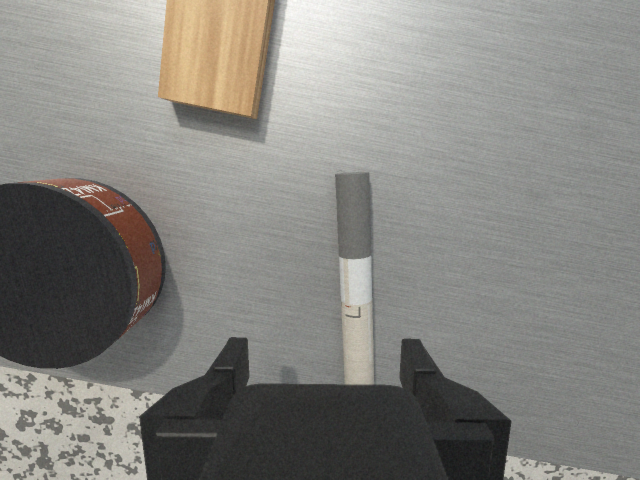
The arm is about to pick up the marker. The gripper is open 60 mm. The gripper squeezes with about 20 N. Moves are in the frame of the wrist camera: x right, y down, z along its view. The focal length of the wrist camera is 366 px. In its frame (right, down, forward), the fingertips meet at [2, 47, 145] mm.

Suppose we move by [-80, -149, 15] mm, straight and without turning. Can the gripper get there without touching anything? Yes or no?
No

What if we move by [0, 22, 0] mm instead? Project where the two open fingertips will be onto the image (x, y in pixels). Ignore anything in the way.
[248, 412] and [400, 414]

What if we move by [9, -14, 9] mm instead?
[273, 318] and [416, 319]
